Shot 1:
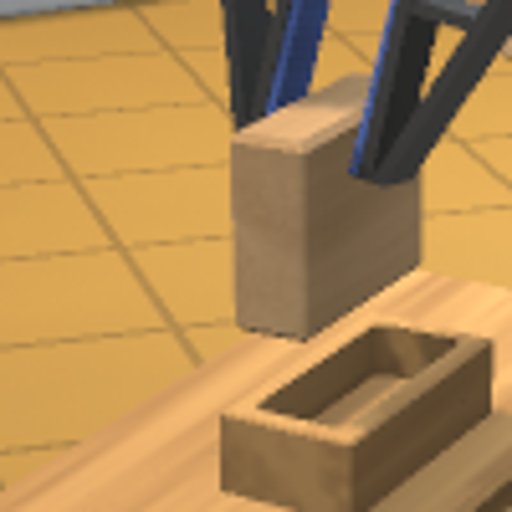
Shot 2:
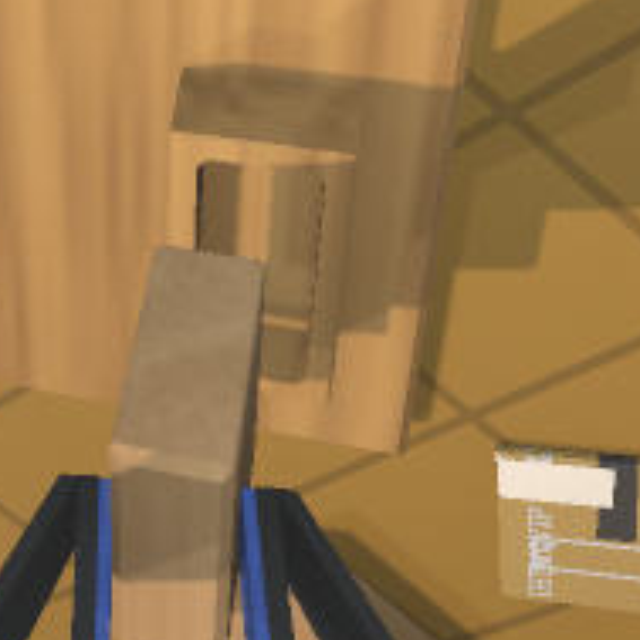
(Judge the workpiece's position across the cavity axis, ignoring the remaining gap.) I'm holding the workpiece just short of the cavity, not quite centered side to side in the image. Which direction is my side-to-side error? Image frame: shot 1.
Leftward.

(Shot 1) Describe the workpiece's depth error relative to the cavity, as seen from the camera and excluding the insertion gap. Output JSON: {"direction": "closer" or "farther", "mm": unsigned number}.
{"direction": "farther", "mm": 1}
